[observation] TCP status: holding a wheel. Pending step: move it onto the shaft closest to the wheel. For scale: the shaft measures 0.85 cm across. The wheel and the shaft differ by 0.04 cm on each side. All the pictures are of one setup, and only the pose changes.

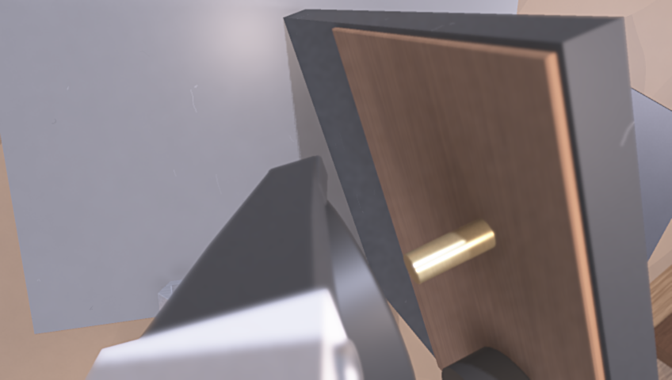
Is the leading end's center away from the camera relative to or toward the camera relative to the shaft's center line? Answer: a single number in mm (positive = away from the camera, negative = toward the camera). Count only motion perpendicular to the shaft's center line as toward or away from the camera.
0
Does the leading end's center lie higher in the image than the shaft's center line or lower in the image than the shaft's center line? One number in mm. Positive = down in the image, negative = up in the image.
0
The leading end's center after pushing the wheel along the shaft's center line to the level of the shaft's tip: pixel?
(411, 269)
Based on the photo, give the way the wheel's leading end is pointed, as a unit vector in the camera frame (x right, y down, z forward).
[0.90, -0.40, 0.18]
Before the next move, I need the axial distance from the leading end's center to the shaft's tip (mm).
14 mm

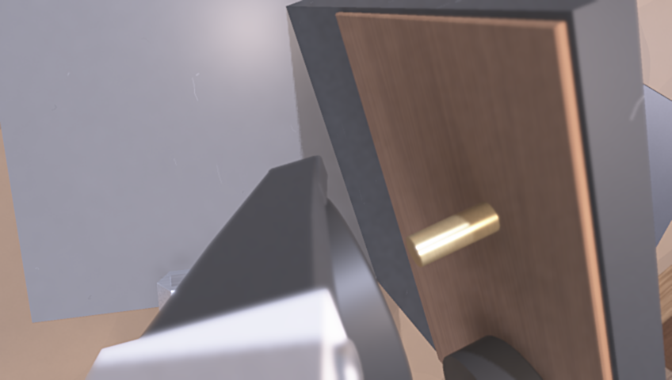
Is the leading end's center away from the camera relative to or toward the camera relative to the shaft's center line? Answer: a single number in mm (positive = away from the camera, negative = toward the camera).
3
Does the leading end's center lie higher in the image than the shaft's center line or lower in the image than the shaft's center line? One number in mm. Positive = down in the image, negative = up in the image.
4
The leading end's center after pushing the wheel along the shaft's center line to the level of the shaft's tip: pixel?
(417, 267)
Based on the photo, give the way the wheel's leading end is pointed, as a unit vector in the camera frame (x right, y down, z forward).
[0.91, -0.37, 0.18]
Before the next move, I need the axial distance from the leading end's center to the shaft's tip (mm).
16 mm

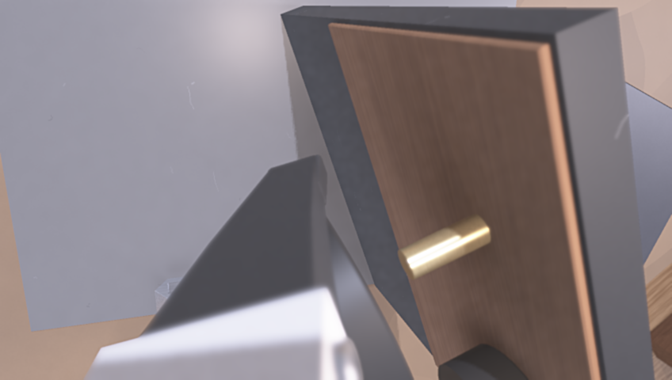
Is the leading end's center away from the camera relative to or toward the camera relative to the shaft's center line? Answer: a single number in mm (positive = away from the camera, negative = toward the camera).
1
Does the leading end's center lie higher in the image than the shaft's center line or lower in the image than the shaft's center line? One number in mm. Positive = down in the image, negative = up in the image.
1
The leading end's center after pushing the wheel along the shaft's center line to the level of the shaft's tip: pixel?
(407, 269)
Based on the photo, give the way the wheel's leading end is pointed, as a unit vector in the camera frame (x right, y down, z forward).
[0.88, -0.46, 0.12]
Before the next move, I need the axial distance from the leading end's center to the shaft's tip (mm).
14 mm

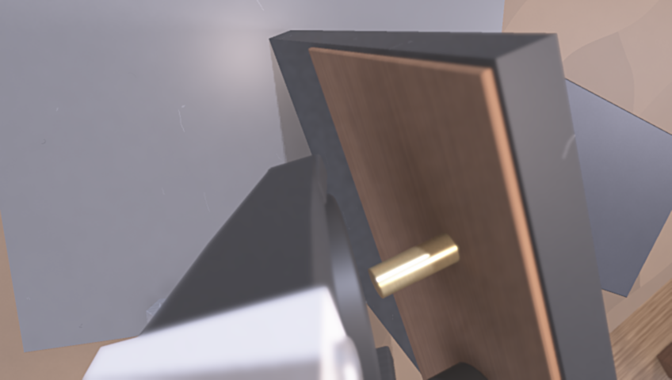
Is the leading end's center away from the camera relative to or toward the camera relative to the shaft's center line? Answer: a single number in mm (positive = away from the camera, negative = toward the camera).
-3
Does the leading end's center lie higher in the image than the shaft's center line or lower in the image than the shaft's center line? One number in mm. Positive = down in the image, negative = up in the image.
2
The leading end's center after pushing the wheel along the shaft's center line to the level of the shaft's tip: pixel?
(380, 289)
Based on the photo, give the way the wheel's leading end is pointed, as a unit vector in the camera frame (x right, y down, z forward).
[0.97, -0.21, 0.09]
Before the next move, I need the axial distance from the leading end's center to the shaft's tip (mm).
7 mm

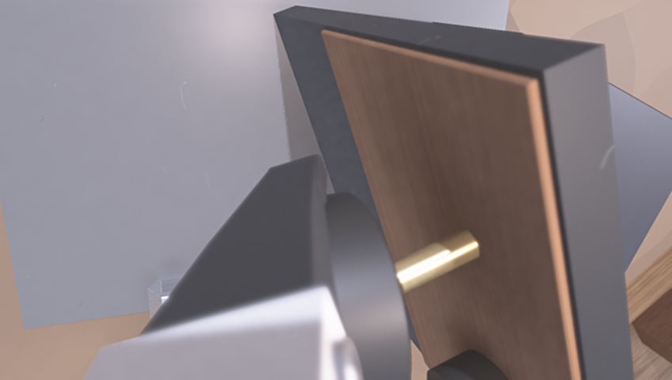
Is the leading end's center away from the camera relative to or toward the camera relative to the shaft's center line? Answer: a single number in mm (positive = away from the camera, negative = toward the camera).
-2
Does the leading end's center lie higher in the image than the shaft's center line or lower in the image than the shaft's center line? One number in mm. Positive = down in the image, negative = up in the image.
1
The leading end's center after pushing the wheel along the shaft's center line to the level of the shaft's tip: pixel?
(399, 282)
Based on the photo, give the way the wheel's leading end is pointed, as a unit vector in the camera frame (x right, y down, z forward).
[0.95, -0.15, 0.28]
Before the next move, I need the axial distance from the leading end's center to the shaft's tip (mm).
10 mm

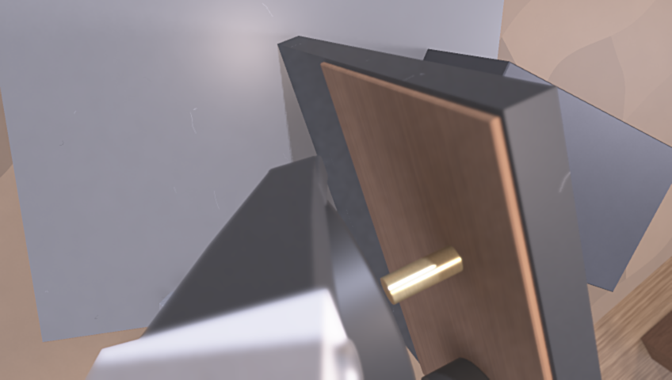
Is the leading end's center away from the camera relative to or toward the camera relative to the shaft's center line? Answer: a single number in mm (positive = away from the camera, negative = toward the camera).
-19
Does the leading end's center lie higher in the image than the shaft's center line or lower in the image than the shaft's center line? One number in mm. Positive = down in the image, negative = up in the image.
-2
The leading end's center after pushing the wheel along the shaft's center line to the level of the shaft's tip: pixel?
(395, 277)
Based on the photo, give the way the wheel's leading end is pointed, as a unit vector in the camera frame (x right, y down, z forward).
[0.90, -0.40, 0.18]
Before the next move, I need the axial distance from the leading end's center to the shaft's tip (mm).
10 mm

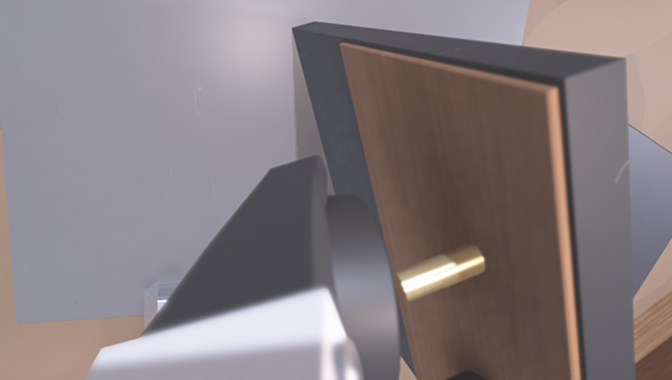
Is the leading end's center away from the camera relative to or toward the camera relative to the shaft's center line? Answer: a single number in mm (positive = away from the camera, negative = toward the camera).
0
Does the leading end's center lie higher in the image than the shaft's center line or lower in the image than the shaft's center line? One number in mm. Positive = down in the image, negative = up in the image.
0
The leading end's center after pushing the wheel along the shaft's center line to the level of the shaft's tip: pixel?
(400, 288)
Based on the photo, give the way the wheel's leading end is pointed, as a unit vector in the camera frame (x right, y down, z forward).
[0.97, -0.06, 0.25]
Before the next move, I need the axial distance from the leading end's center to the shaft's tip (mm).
11 mm
